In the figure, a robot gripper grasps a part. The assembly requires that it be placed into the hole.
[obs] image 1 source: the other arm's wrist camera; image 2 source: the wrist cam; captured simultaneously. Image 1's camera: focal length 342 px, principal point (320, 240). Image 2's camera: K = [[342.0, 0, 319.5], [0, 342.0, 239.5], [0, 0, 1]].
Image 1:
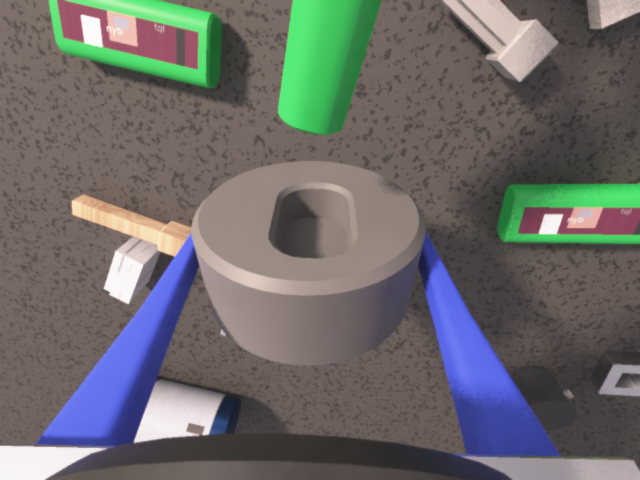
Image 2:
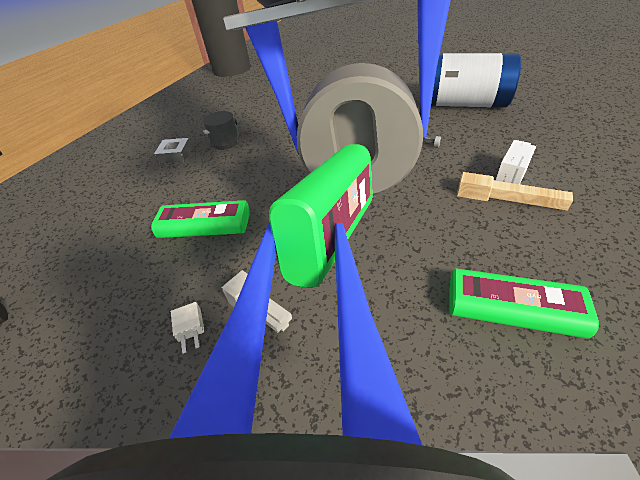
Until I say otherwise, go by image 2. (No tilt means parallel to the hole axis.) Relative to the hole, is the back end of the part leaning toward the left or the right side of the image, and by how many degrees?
Toward the left side, 14 degrees
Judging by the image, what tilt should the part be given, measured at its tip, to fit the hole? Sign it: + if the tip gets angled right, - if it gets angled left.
-14°
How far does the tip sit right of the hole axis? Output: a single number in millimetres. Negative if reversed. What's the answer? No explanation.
1.7
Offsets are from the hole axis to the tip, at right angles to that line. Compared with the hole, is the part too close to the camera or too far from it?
Too far
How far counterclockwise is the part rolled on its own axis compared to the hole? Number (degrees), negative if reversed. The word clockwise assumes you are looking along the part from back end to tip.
-1
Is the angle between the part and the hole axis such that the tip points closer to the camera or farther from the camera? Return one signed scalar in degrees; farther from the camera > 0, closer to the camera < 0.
11
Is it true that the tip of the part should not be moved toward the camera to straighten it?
No
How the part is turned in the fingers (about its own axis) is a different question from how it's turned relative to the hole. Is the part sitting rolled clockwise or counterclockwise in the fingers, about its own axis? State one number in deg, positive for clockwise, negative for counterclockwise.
-8
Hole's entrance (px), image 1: (314, 214)
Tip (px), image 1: (313, 101)
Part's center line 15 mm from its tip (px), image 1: (326, 41)
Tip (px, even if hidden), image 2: (356, 176)
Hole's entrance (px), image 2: (354, 137)
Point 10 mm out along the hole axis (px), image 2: (354, 145)
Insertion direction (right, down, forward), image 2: [0.10, -0.63, 0.77]
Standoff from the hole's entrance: 30.3 mm
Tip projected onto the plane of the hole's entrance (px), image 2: (356, 150)
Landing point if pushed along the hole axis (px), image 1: (313, 201)
